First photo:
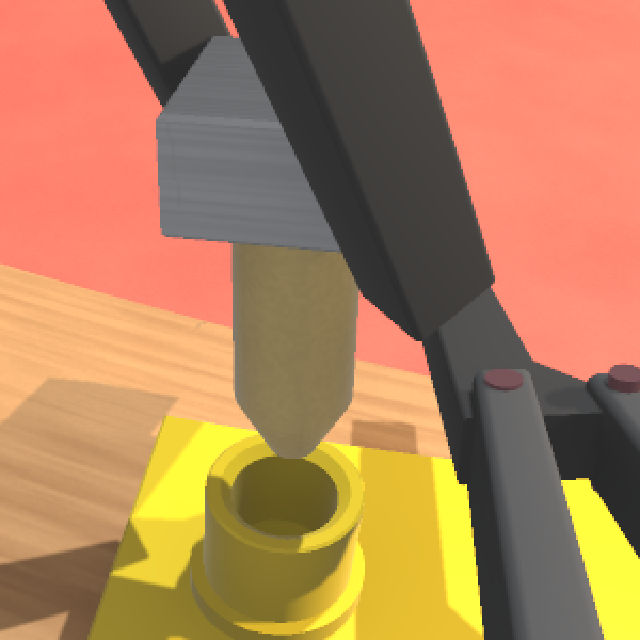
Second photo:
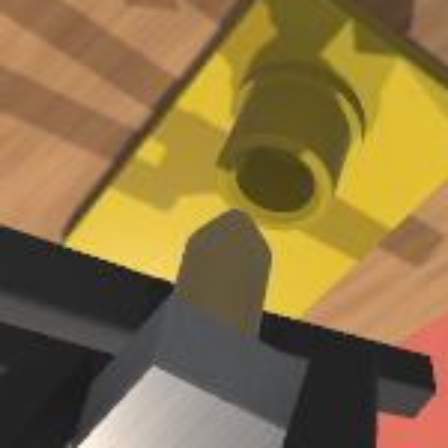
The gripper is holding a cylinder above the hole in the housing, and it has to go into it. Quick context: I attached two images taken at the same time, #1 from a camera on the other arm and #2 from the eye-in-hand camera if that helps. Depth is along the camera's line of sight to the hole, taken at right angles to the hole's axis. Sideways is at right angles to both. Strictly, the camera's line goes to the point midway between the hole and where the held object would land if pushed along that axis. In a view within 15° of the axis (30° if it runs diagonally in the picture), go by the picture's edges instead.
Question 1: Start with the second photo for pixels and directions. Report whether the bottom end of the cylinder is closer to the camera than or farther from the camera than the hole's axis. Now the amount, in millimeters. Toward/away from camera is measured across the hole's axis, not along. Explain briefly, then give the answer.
The second photo: tip at [236, 222], hole at [273, 185]
The first photo: tip at [292, 443], hole at [285, 487]
Let g be the gap along the axis, d the offset away from the second photo's camera, and s the offset to the right in the second photo
s ≈ -3.4 mm
In the second photo it looks 7.9 mm out along the axis: 0.65 g + 0.76 d + 0.01 s = 7.9
In the first photo it looks 0.3 mm across the axis (right is positive): 0.98 d - 0.2 s = 0.3
Solving: g = 12.7 mm, d = -0.4 mm
Answer: 0.4 mm closer
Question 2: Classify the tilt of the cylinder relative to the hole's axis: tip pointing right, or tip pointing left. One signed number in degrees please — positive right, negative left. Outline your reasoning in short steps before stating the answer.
Tip at [236, 222]
30 mm back along its center line: [206, 353]
If it were straight, that would be at [182, 351]
The difference has a component of 22.9 px right
At about 6.97 px/mm, that's 22.9 / 6.97 = 3.3 mm
Its tail end leans asin(3.3 / 30) = 6° that way, so its tip points left
Answer: -6
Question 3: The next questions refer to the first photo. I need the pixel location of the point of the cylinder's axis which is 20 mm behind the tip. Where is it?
[295, 308]
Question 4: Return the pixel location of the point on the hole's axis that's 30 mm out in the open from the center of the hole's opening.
[303, 318]
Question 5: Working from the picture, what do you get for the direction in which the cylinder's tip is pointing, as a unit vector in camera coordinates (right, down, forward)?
[-0.02, 0.91, 0.41]
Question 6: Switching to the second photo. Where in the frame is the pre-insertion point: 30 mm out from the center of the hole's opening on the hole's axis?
[227, 302]
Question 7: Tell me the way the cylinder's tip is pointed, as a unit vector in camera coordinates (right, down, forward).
[0.00, -0.64, 0.77]
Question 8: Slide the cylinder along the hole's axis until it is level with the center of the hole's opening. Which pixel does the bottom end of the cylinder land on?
[255, 176]
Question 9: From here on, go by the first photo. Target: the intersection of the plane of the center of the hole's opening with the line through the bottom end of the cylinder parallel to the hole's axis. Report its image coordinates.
[285, 507]
